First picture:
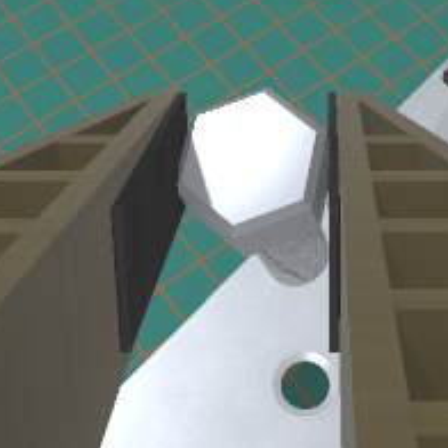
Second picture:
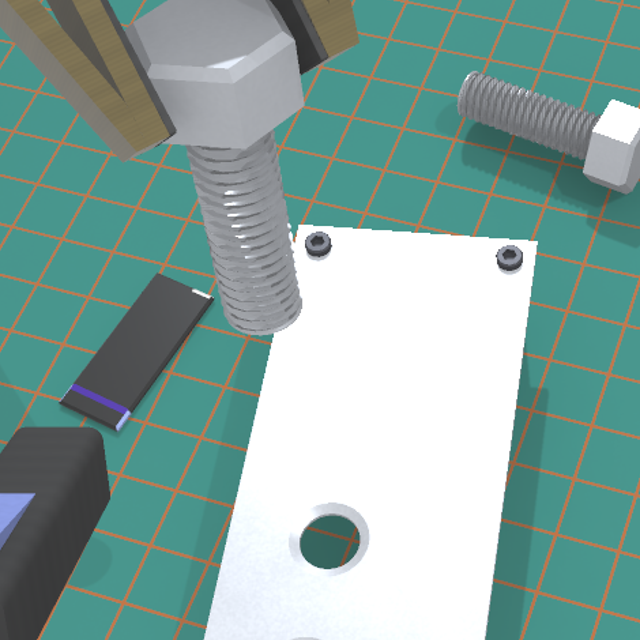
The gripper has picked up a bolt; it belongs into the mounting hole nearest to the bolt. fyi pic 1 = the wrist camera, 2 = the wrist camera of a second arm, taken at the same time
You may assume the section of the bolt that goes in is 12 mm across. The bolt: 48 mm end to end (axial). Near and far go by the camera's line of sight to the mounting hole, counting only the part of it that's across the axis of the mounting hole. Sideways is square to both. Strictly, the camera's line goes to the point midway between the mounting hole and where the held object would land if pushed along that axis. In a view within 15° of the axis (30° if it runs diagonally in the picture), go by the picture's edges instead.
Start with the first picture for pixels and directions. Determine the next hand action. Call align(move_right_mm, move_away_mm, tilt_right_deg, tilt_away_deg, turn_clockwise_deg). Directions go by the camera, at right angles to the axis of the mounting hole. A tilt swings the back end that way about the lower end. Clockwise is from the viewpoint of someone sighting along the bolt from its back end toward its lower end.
align(2.6, 0.3, 8, 9, 0)
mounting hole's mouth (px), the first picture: [305, 383]
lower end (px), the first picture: [296, 254]
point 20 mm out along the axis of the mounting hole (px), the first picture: [306, 358]
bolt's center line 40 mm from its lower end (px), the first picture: [259, 177]
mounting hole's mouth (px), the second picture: [329, 539]
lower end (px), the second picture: [264, 309]
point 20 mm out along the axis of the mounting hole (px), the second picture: [312, 494]
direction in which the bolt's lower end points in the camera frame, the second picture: [0.02, 0.63, 0.78]
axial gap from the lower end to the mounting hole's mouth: 7.9 cm
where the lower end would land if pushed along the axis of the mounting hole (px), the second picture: [339, 531]
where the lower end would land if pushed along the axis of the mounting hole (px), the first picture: [294, 384]

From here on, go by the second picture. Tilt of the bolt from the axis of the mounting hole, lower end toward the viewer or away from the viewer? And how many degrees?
toward, 10°

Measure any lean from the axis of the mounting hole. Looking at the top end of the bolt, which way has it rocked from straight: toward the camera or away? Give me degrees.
Away from the camera, 10°
